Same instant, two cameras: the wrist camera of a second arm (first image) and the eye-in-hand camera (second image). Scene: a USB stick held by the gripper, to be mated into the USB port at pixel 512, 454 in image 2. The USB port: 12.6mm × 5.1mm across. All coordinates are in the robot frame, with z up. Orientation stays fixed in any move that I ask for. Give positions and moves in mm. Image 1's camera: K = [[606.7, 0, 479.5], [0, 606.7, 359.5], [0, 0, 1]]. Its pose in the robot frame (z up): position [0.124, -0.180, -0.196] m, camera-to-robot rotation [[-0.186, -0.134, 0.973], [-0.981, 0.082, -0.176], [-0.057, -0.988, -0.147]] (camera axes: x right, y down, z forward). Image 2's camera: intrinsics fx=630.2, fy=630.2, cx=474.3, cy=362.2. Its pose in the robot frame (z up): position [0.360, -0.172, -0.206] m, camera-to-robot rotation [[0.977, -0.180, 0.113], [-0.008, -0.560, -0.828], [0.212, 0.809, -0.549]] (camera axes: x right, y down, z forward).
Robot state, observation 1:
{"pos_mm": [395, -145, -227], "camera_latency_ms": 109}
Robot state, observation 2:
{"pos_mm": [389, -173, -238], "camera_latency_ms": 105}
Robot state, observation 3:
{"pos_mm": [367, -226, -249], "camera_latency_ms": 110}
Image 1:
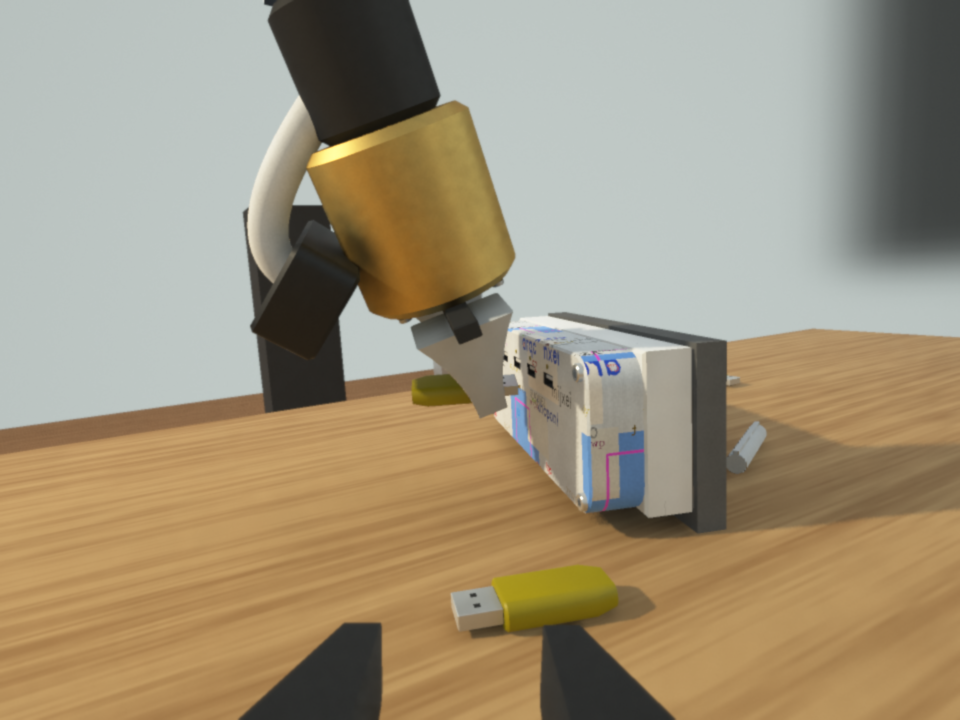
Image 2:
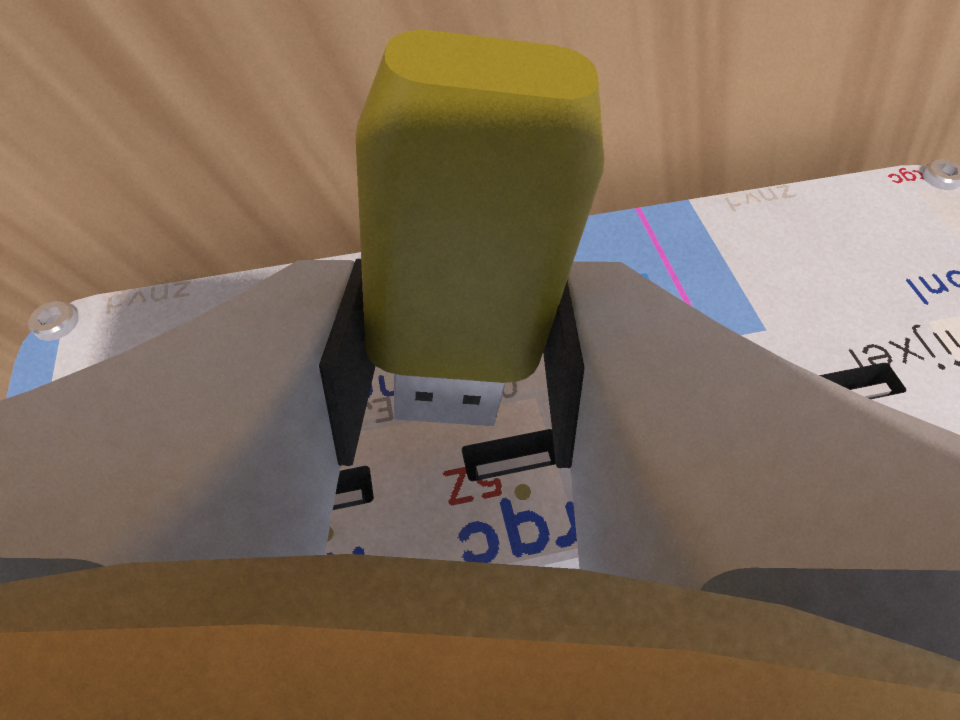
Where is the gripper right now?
[367, -226, -249]
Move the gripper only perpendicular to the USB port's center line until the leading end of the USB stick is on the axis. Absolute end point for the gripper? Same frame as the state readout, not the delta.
[375, -226, -245]
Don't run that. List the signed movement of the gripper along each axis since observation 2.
[-22, -53, -11]
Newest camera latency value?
110 ms
